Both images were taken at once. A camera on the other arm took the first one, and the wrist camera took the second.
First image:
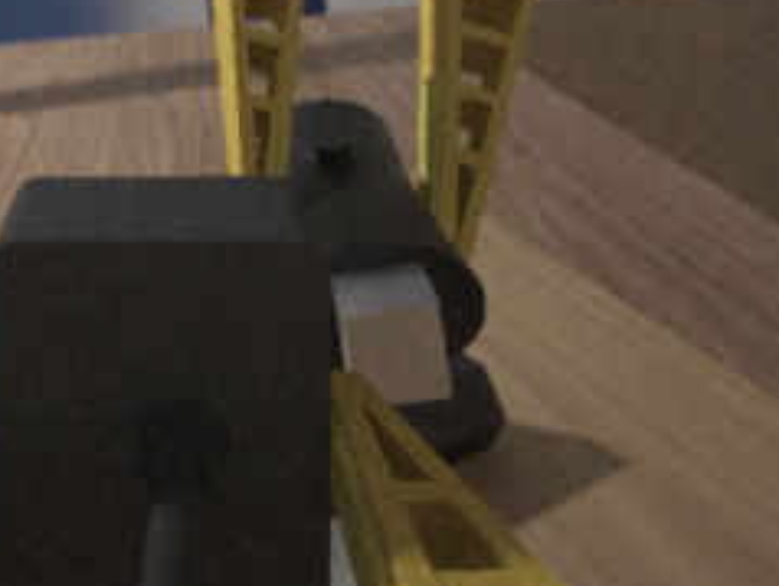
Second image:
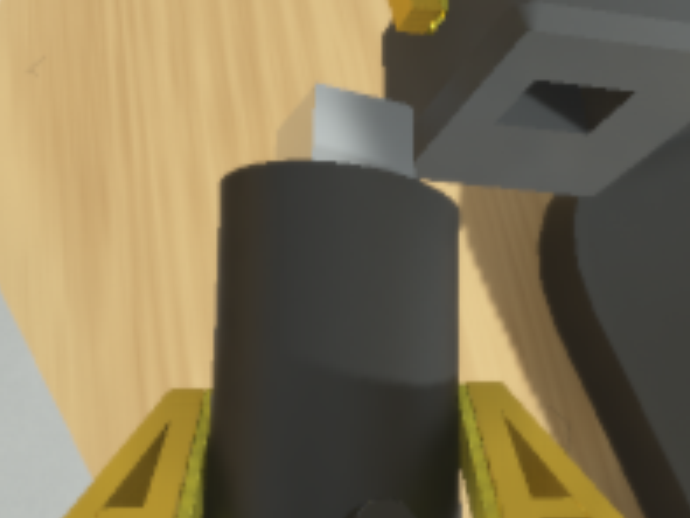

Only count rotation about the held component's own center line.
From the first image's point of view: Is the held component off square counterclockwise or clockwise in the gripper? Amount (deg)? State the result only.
Counterclockwise, 23.5°
